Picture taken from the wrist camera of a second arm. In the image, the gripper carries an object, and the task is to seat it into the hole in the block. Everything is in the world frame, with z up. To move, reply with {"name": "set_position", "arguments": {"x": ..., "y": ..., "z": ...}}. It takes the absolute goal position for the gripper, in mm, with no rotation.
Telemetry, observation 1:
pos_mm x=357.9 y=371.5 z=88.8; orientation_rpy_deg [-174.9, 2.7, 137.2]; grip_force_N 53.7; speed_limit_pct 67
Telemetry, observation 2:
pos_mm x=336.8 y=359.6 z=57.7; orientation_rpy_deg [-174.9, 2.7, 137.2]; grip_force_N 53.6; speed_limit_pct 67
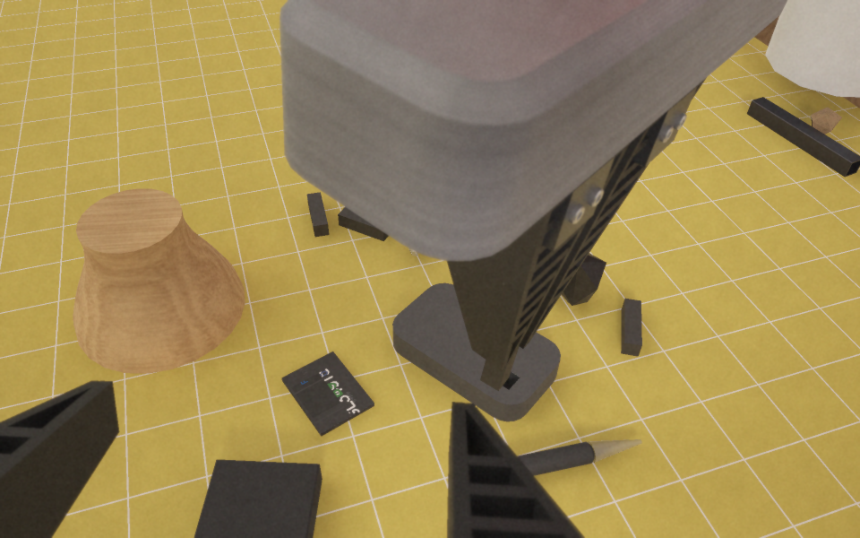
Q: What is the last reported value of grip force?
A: 53.6 N
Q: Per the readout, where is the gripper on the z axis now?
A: 57.7 mm
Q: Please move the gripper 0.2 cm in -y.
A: {"name": "set_position", "arguments": {"x": 336.8, "y": 357.6, "z": 57.7}}
